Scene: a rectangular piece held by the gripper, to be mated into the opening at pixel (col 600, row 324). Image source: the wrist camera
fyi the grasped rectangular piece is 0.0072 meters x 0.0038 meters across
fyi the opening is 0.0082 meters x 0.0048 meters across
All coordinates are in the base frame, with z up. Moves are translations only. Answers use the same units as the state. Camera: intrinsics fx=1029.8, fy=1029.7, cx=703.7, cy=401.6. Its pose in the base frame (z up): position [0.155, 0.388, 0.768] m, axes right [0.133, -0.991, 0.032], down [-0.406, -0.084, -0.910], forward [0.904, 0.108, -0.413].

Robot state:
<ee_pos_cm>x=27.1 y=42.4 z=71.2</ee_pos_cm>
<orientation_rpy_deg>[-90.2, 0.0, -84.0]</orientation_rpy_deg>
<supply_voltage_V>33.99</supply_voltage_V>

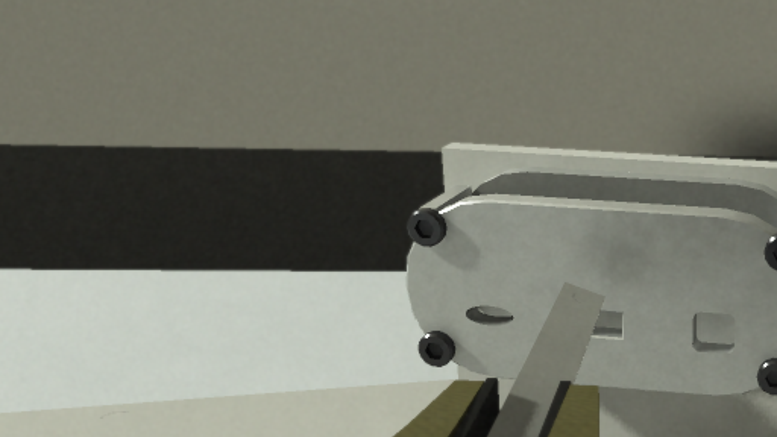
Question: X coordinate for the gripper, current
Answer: 27.1 cm
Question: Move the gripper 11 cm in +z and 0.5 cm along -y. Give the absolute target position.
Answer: x=27.1 y=41.9 z=82.2
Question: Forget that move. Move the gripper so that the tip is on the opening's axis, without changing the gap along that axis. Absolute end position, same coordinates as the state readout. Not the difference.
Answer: x=27.1 y=42.3 z=70.3
